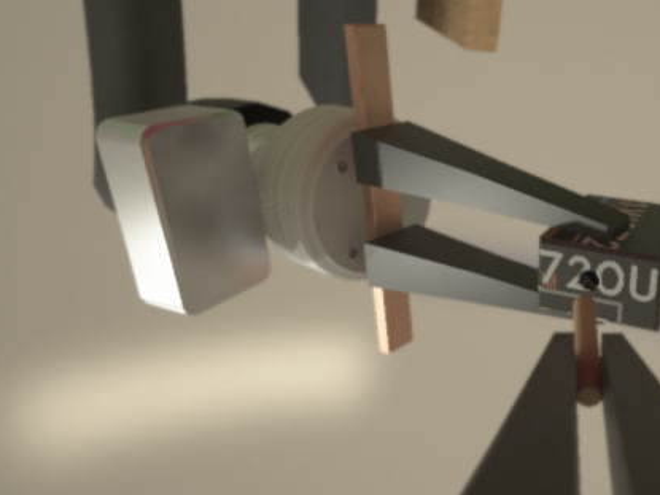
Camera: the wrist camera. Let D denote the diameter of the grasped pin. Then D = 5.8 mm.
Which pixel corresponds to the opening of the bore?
[589, 280]
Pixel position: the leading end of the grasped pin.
[584, 304]
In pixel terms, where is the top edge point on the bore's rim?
[589, 270]
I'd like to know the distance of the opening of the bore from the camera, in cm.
17.9 cm
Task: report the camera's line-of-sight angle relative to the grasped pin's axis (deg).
27.2 deg
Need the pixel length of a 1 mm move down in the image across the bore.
3.1
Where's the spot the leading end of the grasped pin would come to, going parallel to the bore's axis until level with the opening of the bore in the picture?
[604, 277]
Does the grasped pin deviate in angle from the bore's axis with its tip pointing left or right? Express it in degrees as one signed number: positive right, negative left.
-20.0
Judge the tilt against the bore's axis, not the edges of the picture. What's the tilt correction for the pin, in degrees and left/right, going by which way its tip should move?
20.0° right
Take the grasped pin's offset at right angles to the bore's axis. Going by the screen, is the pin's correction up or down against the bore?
The correction is down on the screen.
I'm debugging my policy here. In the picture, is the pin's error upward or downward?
Upward
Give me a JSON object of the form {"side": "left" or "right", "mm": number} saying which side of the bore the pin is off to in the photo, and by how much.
{"side": "right", "mm": 4.5}
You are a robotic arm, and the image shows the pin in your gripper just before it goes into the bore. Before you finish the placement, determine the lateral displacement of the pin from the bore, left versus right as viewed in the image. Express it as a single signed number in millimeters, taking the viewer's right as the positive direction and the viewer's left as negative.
+4.5 mm
